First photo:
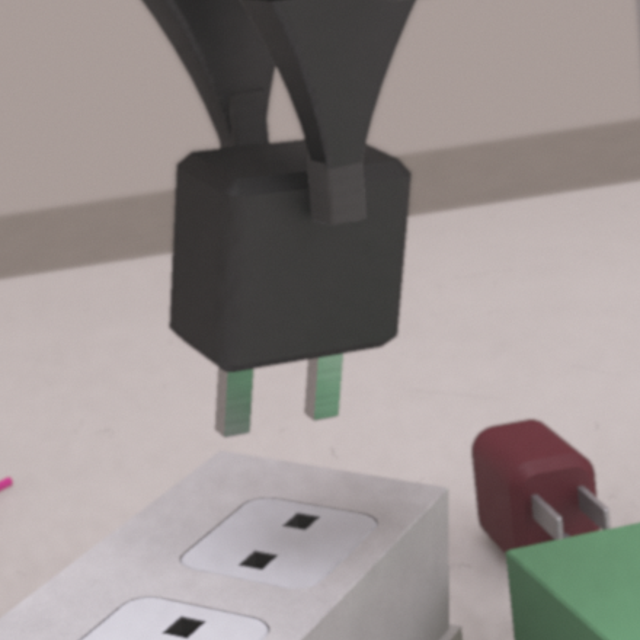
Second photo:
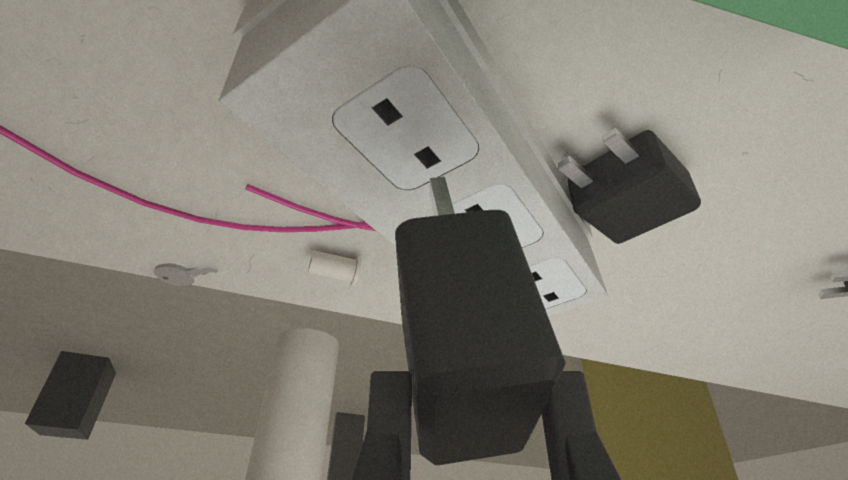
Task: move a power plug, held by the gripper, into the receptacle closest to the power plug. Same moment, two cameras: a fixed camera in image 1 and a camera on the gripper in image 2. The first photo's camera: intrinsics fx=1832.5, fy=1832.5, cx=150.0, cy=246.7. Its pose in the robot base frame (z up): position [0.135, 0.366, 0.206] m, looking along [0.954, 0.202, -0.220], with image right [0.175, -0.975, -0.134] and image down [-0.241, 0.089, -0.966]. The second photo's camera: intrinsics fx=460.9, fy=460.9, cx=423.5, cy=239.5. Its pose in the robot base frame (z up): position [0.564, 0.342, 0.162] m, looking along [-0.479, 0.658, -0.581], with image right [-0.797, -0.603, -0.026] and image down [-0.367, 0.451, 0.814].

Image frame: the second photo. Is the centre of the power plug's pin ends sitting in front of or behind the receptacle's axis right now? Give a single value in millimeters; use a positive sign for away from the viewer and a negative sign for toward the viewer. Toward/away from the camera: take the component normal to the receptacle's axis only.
4
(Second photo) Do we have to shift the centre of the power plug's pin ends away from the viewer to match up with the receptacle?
No
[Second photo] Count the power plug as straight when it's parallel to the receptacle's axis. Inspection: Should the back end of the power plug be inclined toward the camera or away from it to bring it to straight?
The back end should be inclined 3° away from the camera.
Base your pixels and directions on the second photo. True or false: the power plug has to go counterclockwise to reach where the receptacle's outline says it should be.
True.
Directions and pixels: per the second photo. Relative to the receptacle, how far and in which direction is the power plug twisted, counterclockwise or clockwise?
It's twisted 33° clockwise.
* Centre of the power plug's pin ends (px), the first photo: (277, 424)
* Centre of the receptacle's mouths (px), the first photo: (280, 540)
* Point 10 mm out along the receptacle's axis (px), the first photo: (278, 498)
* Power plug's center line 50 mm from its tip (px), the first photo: (291, 200)
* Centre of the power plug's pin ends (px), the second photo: (436, 214)
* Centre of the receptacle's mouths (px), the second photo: (408, 136)
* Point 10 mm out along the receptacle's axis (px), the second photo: (409, 157)
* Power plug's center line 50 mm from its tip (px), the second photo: (475, 383)
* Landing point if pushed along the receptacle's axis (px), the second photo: (429, 144)
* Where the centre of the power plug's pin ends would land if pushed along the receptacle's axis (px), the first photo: (281, 554)
